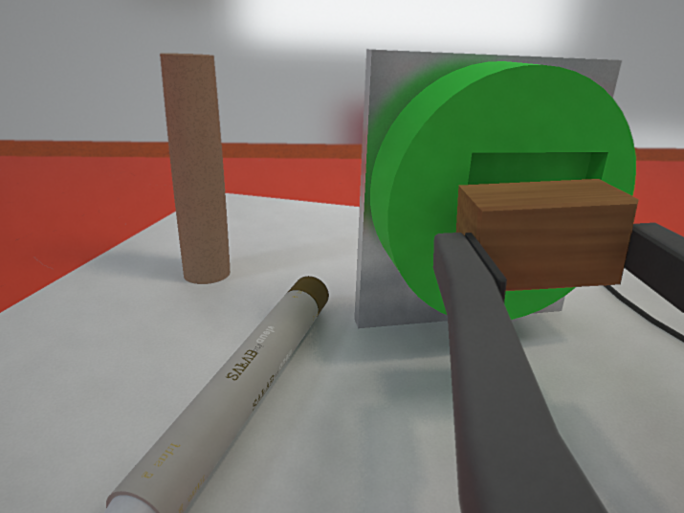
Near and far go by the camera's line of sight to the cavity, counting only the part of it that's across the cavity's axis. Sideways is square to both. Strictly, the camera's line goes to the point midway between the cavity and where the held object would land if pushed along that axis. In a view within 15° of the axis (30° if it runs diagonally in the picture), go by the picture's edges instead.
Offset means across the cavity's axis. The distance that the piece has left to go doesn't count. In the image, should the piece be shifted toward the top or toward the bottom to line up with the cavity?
Toward the top
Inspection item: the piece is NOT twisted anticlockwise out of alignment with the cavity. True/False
False
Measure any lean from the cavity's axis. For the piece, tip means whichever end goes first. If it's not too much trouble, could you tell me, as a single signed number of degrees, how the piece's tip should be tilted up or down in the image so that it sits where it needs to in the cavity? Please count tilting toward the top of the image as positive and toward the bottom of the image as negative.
-4°
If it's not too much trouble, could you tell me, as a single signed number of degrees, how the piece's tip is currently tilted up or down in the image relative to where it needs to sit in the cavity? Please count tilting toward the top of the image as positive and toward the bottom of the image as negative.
+4°
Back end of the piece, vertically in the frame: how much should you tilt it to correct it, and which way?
4°, up
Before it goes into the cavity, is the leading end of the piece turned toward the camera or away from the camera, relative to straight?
away
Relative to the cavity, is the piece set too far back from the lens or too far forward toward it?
Too far forward toward the lens, 5.4 mm.
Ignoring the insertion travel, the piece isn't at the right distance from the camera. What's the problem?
It's too close to the camera.
